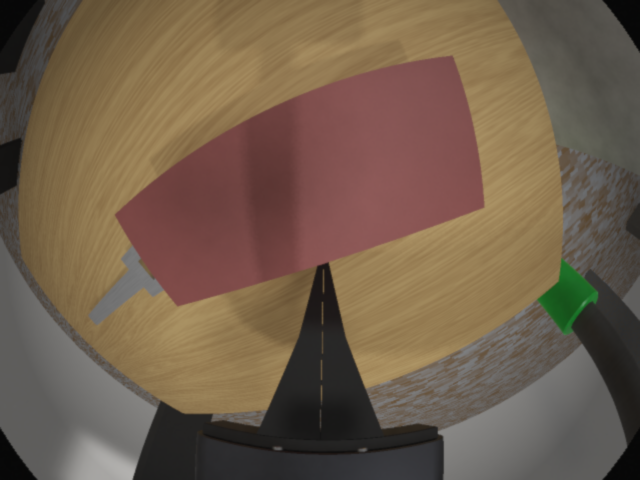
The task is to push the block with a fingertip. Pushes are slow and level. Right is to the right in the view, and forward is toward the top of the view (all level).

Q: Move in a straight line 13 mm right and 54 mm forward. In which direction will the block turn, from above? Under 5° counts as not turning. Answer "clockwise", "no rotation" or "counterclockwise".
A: counterclockwise

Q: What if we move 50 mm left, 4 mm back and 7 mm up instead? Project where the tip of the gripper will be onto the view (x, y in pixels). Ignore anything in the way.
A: (240, 272)
